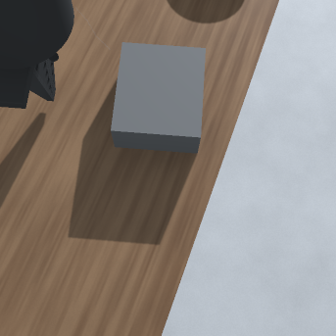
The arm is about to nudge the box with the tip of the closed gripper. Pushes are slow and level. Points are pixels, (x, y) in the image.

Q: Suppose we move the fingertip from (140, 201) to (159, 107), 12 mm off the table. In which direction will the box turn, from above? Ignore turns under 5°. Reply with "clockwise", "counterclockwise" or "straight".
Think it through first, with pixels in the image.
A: In the image, it goes mostly up.
The center of mass is at (159, 97).
The push's line passes through the center of mass.
Pushing up, through the center of mass, slides it with almost no turn.
Answer: straight
